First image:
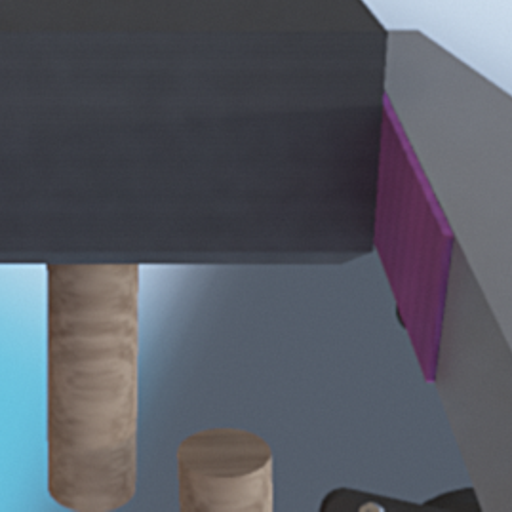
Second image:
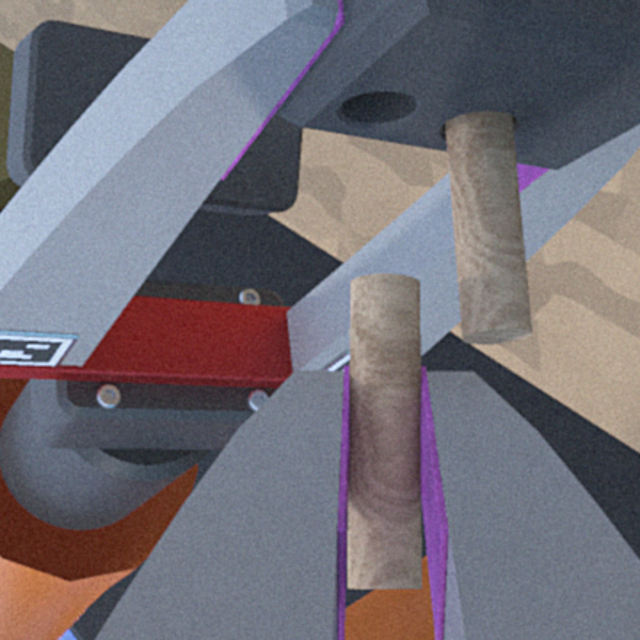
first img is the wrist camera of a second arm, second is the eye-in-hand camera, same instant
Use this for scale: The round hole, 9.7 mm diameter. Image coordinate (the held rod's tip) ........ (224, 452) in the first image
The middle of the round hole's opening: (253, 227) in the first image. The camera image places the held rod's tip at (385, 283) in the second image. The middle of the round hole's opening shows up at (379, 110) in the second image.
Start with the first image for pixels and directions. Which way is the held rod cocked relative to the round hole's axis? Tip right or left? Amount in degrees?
Left, 4°
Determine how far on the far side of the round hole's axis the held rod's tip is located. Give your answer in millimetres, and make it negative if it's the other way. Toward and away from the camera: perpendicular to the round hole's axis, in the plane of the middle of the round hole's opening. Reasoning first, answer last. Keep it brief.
The first image: tip at (224, 452), round hole at (253, 227)
The second image: tip at (385, 283), round hole at (379, 110)
Let g be the gap along the axis, d the offset away from the first image's camera, and s the offset to the right in the first image
s ≈ -1.9 mm
In the first image it looks 21.2 mm out along the axis: 0.92 g - 0.4 d = 21.2
In the second image it looks -0.6 mm across the axis (right is positive): 0.4 d - 0.92 s = -0.6
Solving: g = 20.5 mm, d = -5.9 mm
So: -5.9
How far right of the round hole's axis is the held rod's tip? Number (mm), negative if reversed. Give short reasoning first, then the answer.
Tip at (224, 452), round hole at (253, 227)
Gap along the axis ≈ 20.5 mm
Pushed straight in, it lands at (231, 252)
Its miss has a component of 21.1 px left
Scale that way ≈ 10.92 px/mm
Offset = 21.1 / 10.92 = 1.9 mm
So: -1.9
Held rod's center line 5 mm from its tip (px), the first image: (225, 498)
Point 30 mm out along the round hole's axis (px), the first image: (242, 503)
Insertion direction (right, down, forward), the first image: [0.00, -0.96, -0.29]
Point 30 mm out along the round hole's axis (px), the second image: (394, 345)
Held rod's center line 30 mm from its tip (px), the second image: (384, 524)
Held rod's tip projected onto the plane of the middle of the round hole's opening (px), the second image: (375, 131)
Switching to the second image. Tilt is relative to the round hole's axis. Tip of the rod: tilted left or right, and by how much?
Right by 4°
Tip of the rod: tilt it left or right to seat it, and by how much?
Left by 4°
